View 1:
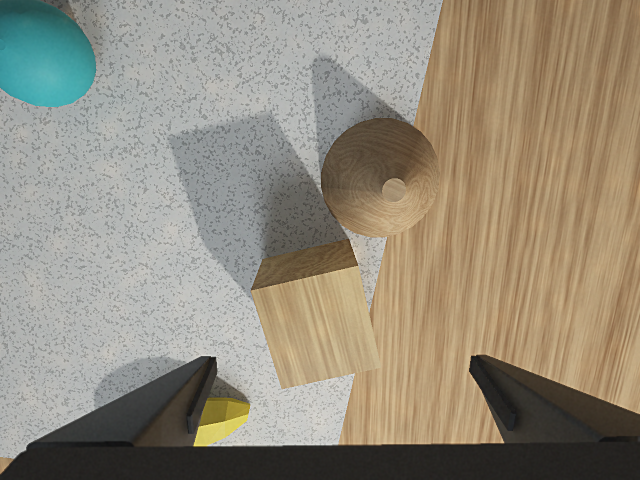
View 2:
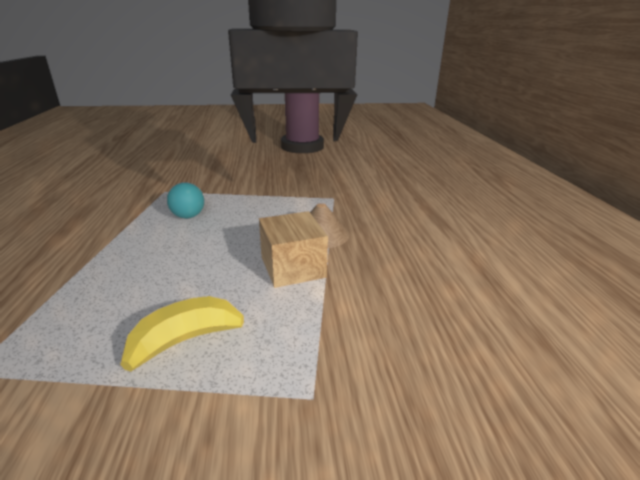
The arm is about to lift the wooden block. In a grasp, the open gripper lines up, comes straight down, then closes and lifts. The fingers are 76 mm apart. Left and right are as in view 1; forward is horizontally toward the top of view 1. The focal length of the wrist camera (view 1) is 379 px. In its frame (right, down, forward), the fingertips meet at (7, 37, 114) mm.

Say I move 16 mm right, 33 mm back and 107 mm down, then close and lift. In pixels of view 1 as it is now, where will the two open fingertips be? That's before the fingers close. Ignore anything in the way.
(291, 304) and (418, 304)

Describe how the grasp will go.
A finger hits the wooden block on the way in.
